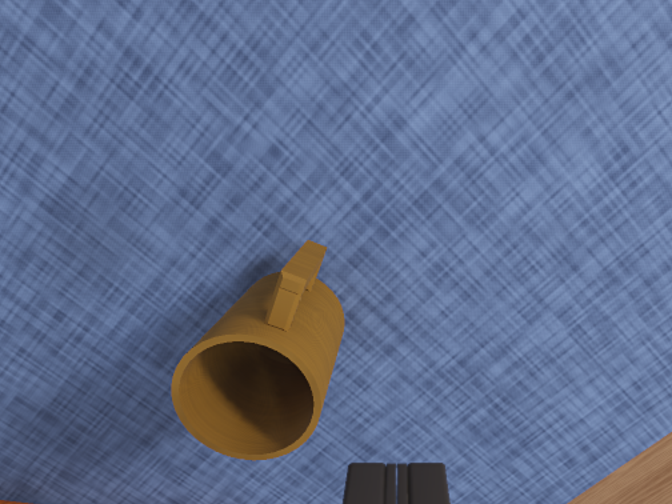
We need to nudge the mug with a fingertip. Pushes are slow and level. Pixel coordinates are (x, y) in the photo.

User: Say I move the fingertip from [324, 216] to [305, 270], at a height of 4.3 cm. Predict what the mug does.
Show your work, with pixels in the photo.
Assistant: In the photo, it goes mostly down.
The center of mass is at [279, 339].
The push's line passes through the center of mass.
Pushing down, through the center of mass, slides it with almost no turn.
Answer: It slides along with almost no turn.
